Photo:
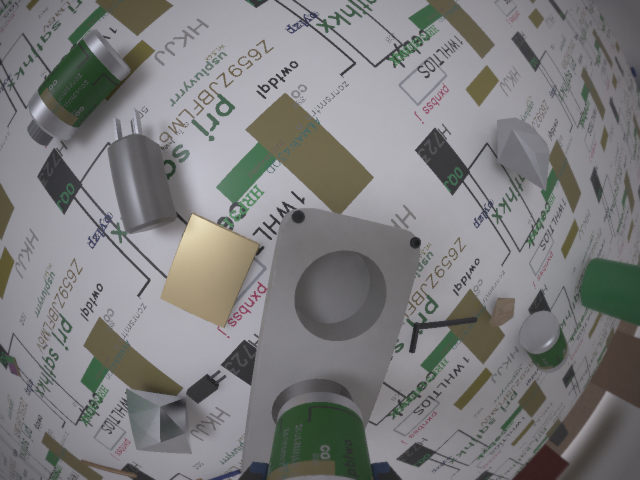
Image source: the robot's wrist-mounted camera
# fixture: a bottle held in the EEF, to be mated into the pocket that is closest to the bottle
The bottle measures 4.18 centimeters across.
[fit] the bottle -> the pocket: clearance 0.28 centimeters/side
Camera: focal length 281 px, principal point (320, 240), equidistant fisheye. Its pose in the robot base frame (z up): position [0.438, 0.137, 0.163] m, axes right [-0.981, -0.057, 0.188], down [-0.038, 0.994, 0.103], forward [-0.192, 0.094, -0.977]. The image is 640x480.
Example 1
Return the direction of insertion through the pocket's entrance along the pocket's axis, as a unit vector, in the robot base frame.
[0.00, 0.00, -1.00]
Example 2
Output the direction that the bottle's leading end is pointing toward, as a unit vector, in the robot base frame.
[-0.18, -0.06, -0.98]
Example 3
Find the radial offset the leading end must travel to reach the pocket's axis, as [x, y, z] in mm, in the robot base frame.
[-0.3, 10.6, 0.0]
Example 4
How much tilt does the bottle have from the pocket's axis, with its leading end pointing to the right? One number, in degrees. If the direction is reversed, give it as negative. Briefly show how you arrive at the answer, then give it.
Leading end at (320, 419)
30 mm back along its center line: (320, 465)
If it were straight, that would be at (333, 463)
The difference has a component of 13.9 px to the left
At about 2.4 px/mm, that's 13.9 / 2.4 = 5.8 mm
Its back end leans asin(5.8 / 30) = 11° that way, so its leading end points to the right
Answer: +11
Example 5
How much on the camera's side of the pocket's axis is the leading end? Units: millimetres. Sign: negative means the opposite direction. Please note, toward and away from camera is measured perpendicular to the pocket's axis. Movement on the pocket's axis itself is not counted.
+10.4
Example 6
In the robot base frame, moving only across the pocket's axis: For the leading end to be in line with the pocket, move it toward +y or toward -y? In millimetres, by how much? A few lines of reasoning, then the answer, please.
Move to the right ≈ -2.3 mm, along [-0.97, -0.24, 0.00]
Move further from the camera ≈ 10.4 mm, along [-0.24, 0.97, 0.00]
y: -2.3 × -0.24 + 10.4 × 0.97 = 10.6 mm
Answer: +y, 10.6 mm
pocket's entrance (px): (313, 411)
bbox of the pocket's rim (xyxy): [271, 378, 352, 438]
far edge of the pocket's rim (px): (320, 436)
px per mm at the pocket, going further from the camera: 1.2
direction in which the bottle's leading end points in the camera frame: [0.00, -0.15, 0.99]
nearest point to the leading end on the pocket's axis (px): (319, 433)
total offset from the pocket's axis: 10.6 mm
